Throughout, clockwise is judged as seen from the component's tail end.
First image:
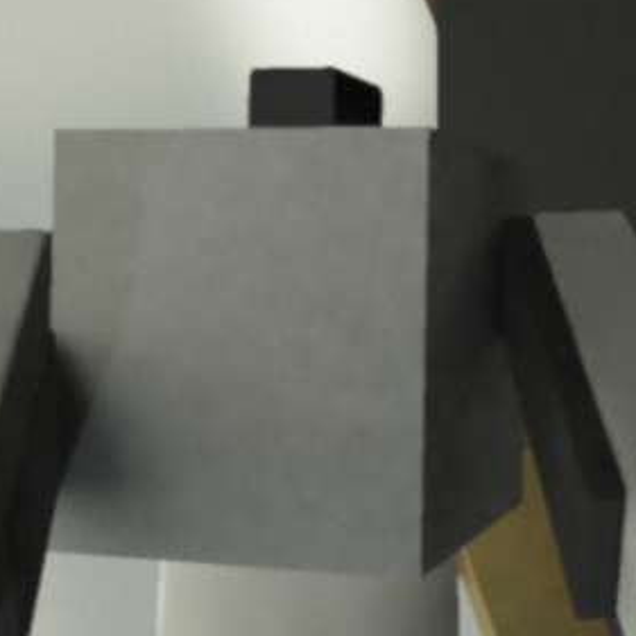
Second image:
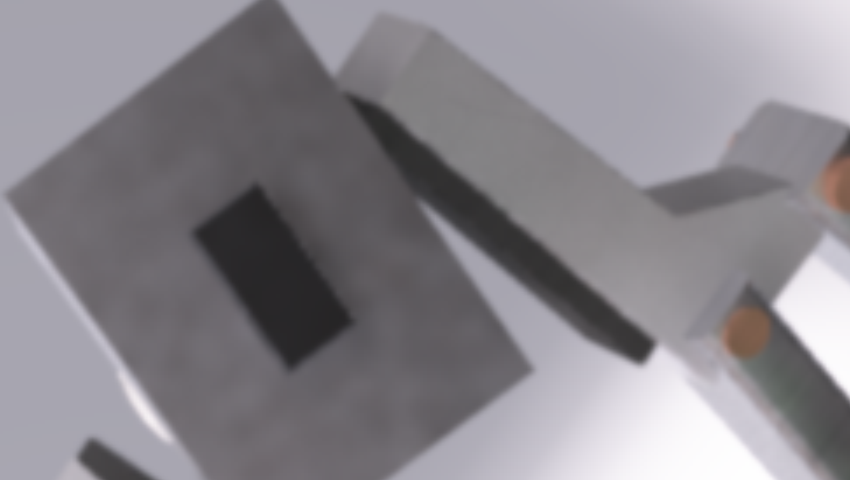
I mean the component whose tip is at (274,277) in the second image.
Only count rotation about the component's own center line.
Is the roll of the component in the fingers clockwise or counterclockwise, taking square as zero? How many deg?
counterclockwise, 19 deg
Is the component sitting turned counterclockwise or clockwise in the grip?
counterclockwise
